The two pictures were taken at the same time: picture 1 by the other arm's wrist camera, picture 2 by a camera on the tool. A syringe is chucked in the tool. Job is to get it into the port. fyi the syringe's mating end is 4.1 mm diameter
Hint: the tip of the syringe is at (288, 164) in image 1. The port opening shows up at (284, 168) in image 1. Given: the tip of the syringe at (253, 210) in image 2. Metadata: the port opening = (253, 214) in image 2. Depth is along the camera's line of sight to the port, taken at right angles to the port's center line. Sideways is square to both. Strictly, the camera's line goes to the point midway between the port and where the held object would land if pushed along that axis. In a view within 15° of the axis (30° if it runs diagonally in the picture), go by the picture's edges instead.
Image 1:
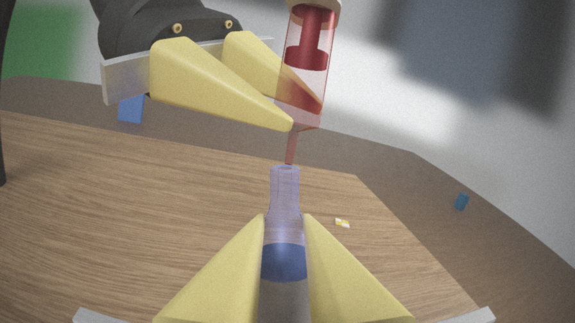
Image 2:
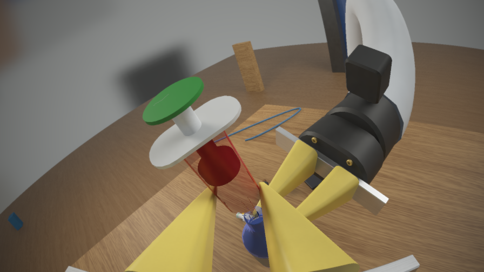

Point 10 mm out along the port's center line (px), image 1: (285, 145)
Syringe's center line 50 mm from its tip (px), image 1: (307, 48)
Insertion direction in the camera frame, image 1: [-0.02, 0.97, 0.23]
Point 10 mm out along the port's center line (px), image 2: (250, 208)
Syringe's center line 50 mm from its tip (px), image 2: (214, 158)
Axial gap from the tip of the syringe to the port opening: 2.1 mm
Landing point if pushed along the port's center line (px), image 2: (254, 212)
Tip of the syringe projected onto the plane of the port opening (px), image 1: (288, 168)

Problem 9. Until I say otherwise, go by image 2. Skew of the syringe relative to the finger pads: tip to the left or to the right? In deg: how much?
Right, 21.6 deg

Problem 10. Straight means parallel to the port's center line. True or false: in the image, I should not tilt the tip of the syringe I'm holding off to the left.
False

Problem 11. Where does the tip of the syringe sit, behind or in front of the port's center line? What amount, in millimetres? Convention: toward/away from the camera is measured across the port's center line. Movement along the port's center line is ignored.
Behind, 1.7 mm

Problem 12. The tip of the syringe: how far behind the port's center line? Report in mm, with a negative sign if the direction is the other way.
1.7

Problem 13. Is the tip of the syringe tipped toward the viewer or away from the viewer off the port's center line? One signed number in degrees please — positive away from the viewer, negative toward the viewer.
-6.9

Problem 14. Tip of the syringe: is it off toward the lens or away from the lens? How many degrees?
Toward the lens, 6.9°
